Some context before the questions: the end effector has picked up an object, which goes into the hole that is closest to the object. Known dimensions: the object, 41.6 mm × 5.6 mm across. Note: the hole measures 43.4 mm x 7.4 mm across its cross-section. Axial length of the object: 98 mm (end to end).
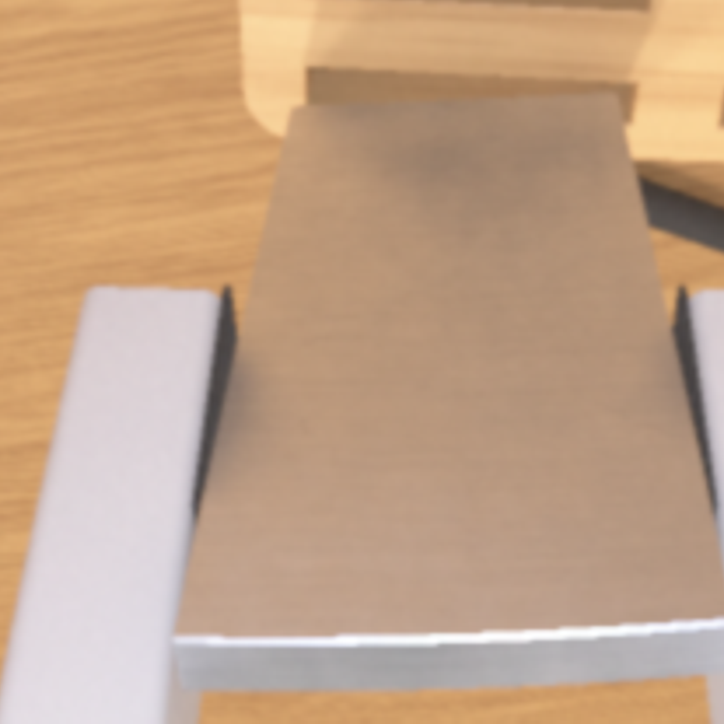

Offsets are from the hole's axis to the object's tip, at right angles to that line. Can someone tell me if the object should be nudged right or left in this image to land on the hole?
It should be nudged right.
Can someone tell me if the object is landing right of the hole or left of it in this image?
It's landing left of it.
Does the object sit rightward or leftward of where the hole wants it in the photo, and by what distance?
Leftward, 2 mm
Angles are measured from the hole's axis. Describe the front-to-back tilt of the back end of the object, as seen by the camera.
Leaning toward the camera
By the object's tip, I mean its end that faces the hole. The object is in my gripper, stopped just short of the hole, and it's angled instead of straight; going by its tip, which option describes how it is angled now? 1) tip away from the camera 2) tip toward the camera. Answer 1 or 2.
1
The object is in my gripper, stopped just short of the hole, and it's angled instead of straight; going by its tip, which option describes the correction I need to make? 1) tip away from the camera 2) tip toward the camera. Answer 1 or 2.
2
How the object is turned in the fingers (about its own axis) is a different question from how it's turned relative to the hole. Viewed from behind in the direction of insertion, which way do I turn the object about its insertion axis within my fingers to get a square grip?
Clockwise
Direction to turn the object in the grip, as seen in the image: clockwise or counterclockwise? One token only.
clockwise
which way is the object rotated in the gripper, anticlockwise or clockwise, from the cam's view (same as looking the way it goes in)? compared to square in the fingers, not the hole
anticlockwise
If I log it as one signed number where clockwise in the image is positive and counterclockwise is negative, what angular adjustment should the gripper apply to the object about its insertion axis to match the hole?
5°
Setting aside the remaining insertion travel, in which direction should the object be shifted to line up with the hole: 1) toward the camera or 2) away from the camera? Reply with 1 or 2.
2
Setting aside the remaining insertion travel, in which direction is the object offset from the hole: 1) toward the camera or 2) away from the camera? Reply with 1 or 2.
1
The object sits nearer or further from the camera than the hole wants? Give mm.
Nearer, 1 mm.
